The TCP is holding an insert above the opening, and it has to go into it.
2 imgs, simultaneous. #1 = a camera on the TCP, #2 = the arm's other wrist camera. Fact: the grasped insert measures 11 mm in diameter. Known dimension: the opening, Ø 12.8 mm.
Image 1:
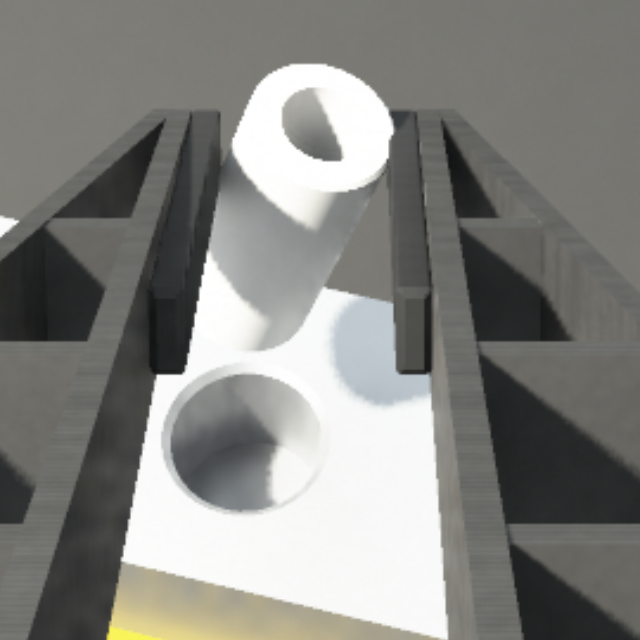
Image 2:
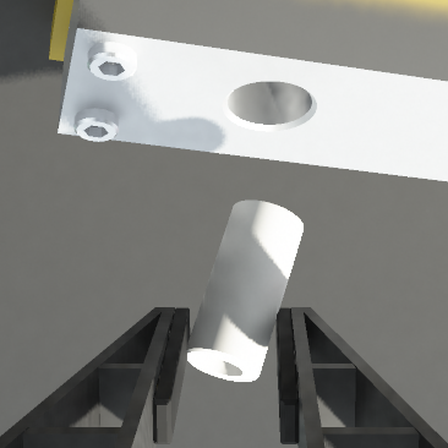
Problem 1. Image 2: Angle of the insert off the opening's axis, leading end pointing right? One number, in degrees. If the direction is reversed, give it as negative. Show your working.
Leading end at [267, 219]
20 mm back along its center line: [229, 341]
If it were straight, that would be at [268, 346]
The difference has a component of 39.3 px left
At about 7.09 px/mm, that's 39.3 / 7.09 = 5.5 mm
Its tail end leans asin(5.5 / 20) = 16° that way, so its leading end points right
So: 16

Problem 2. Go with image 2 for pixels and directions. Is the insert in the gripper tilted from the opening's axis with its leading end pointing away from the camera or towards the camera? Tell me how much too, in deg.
0°

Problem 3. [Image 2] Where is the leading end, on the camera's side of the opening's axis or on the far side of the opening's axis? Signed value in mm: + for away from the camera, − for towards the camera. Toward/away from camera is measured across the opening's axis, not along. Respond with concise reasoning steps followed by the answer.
Image 2: leading end at [267, 219], opening at [269, 107]
Image 1: leading end at [243, 290], opening at [246, 437]
Let g be the gap along the axis, d the offset away from image 2's camera, and s the offset to the right in image 2
s ≈ -0.3 mm
In image 2 it looks 16.4 mm out along the axis: 0.85 g + 0.53 d = 16.4
In image 1 it looks 11.4 mm out along the axis: 0.45 g + 0.89 d + 0.09 s = 11.4
Solving: g = 16.5 mm, d = 4.5 mm
So: 4.5

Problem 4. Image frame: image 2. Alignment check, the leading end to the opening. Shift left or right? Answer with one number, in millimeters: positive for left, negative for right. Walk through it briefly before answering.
Leading end at [267, 219], opening at [269, 107]
Gap along the axis ≈ 16.6 mm
Pushed straight in, it lands at [267, 122]
Its miss has a component of 2.2 px left
Scale that way ≈ 6.57 px/mm
Offset = 2.2 / 6.57 = 0.3 mm
So: -0.3
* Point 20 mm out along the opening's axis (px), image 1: [236, 317]
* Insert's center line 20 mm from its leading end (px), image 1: [309, 153]
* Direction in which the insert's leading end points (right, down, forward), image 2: [0.28, -0.88, 0.39]
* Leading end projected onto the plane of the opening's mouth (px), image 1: [251, 390]

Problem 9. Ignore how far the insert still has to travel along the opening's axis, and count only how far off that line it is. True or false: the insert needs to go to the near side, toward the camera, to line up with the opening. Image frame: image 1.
True

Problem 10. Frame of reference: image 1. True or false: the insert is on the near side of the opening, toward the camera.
False

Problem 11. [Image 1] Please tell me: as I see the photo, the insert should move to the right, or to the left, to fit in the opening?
To the left

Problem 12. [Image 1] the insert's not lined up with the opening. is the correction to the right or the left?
to the left
